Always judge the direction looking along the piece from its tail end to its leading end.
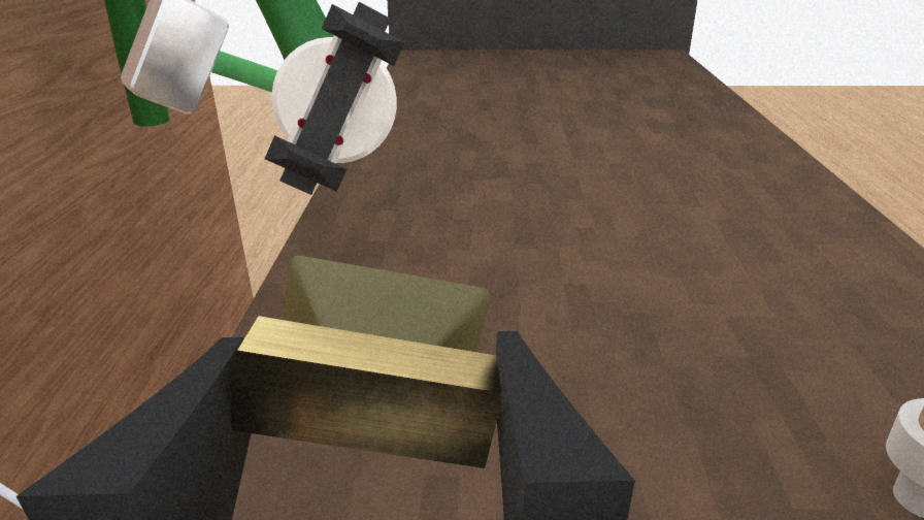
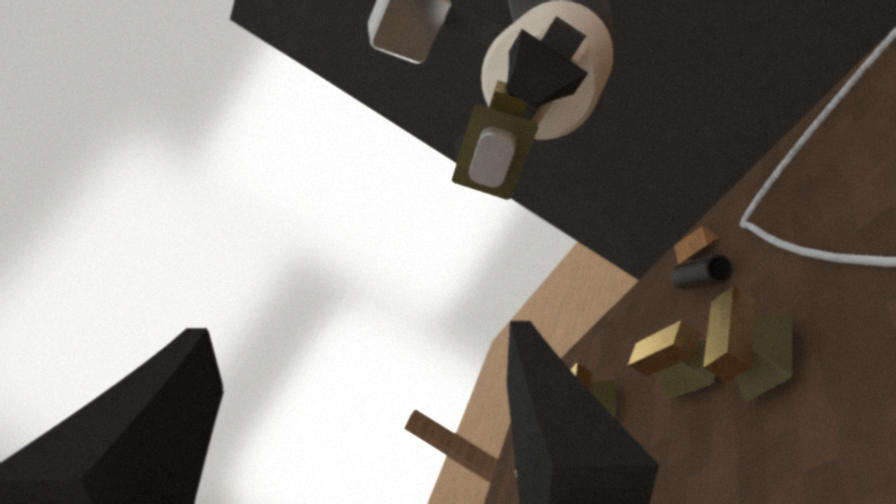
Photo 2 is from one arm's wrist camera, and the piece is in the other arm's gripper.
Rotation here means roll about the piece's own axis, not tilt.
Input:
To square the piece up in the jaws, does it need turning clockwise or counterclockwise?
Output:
counterclockwise
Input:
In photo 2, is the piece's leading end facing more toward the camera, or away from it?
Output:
toward
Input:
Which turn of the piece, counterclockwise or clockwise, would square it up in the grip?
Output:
counterclockwise
